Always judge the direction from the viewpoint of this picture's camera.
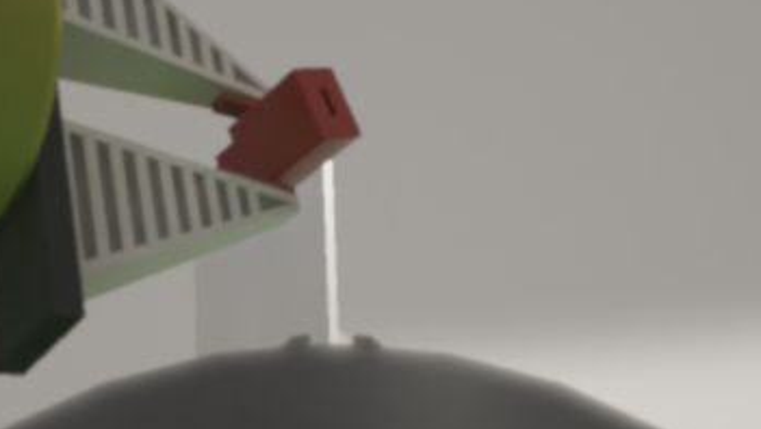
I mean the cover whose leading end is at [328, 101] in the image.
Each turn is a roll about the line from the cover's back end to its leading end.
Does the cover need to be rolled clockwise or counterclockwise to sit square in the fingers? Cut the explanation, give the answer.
clockwise
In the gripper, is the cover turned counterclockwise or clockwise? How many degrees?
counterclockwise, 19 degrees
